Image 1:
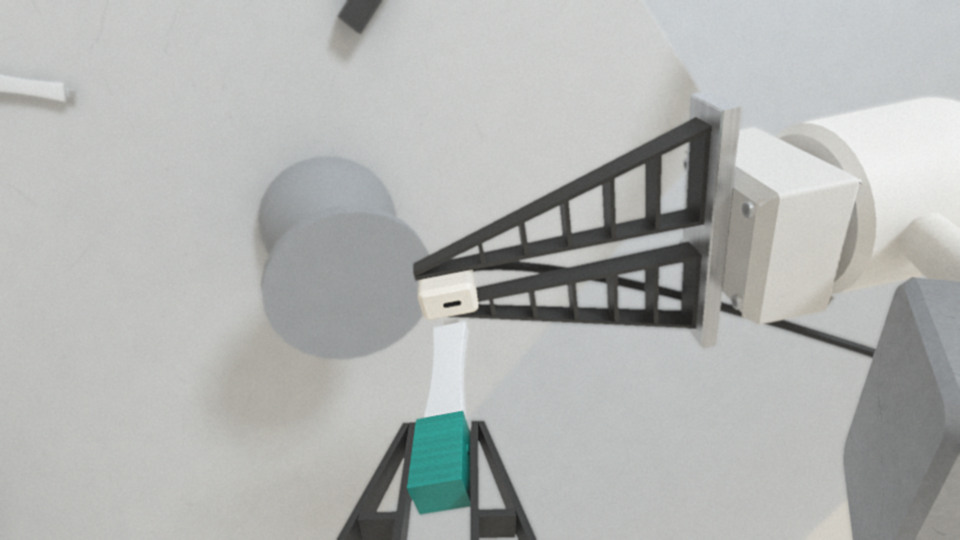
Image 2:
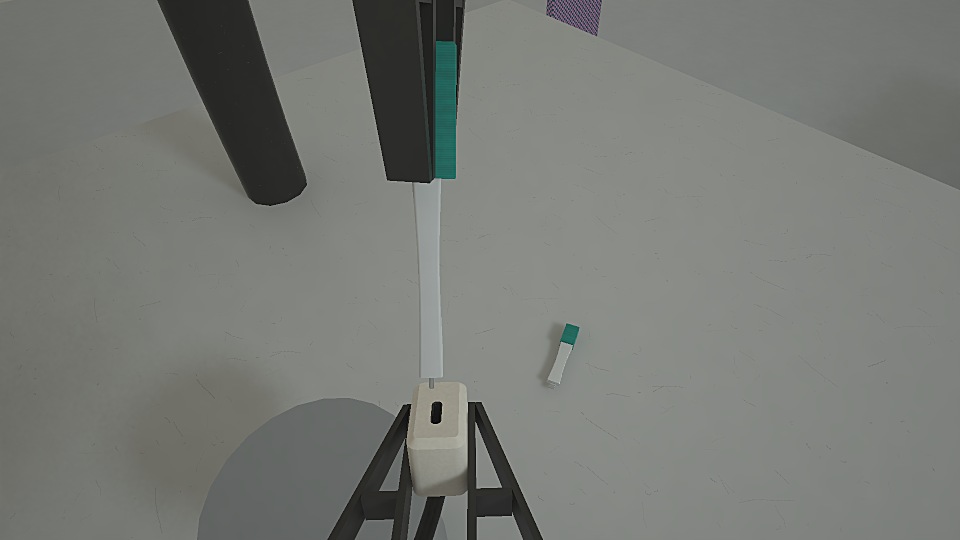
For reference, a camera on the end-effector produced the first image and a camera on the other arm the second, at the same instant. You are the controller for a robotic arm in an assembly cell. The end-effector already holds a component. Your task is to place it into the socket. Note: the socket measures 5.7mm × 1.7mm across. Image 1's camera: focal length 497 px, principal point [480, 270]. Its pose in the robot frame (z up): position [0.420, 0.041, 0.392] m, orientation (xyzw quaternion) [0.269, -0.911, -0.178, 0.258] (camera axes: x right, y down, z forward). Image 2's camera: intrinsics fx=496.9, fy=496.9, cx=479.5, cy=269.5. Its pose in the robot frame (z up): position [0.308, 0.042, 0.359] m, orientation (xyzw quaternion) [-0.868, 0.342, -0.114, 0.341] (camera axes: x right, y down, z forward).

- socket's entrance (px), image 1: [452, 304]
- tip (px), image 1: [451, 320]
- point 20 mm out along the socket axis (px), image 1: [454, 344]
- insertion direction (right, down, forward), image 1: [-0.08, -0.53, 0.85]
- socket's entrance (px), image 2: [436, 412]
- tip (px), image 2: [431, 381]
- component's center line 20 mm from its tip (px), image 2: [429, 294]
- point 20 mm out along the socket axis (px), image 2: [429, 335]
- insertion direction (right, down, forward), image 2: [0.02, 0.86, 0.50]
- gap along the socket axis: 0.0082 m
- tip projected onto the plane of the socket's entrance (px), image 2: [434, 410]
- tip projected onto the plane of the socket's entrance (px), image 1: [450, 305]

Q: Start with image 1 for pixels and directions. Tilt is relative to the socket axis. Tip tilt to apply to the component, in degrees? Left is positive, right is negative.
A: +4°

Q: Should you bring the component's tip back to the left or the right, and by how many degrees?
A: The left, 4°

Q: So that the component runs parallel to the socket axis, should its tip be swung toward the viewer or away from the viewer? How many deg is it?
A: 2 degrees toward

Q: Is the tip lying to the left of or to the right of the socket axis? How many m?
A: 0.0005 m left

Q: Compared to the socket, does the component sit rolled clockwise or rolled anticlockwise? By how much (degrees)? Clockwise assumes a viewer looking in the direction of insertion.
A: 3 degrees anticlockwise

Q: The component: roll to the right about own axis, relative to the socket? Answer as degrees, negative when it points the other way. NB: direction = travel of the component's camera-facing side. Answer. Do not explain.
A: -3

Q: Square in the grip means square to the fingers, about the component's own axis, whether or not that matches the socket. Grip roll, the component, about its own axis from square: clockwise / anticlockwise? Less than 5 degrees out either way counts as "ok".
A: anticlockwise

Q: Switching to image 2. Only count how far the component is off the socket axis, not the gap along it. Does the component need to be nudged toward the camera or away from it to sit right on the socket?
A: Toward it

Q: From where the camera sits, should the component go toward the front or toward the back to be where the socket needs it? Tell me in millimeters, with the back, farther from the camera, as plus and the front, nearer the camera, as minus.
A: -0.7 mm
